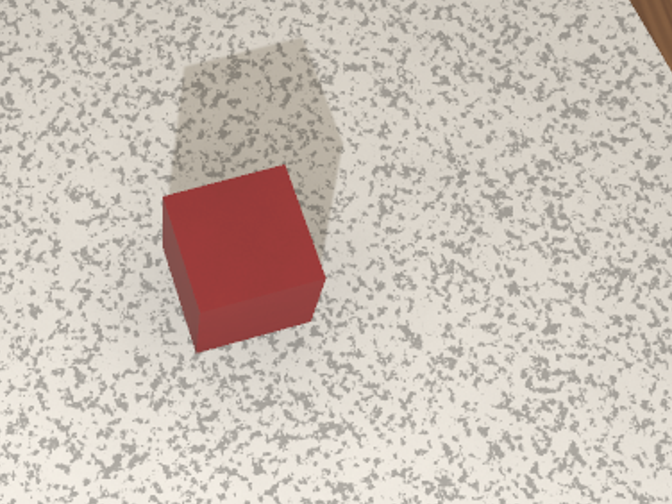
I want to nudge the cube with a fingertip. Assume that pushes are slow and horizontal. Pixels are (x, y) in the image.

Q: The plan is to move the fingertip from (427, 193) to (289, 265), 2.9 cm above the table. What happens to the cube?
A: It slides, and turns clockwise by about 10° (seen from above).

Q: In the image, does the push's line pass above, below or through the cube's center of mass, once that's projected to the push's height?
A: Below it

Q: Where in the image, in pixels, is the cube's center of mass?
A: (239, 261)

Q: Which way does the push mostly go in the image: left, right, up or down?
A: left
